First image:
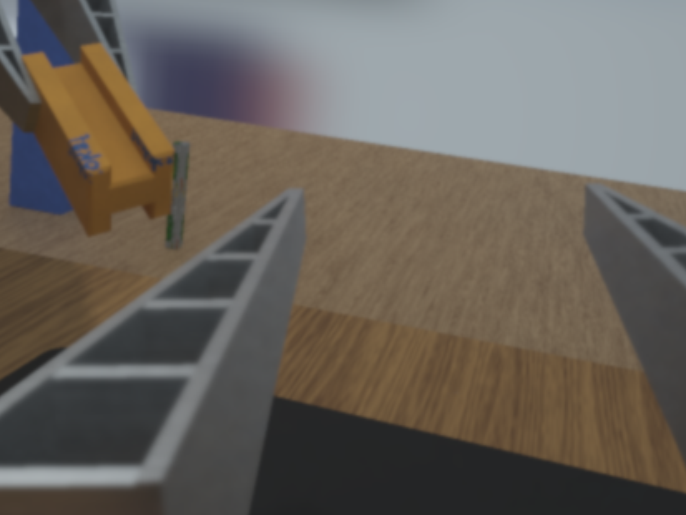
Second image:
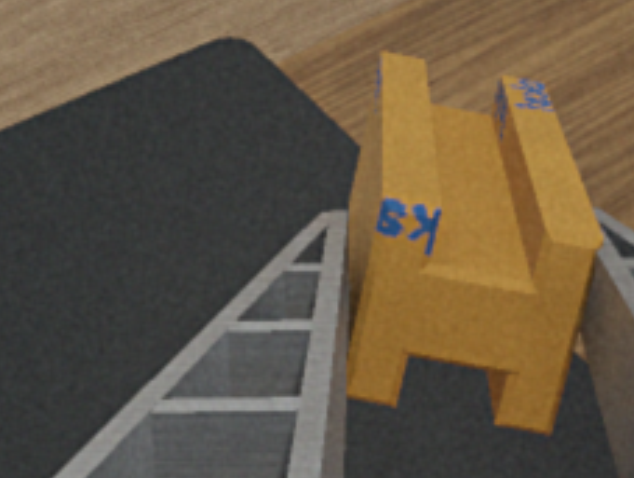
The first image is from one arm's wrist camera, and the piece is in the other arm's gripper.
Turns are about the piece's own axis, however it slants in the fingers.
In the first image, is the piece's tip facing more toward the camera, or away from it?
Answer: toward
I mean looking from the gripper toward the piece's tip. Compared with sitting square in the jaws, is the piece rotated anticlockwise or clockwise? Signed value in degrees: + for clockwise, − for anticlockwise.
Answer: 12.5
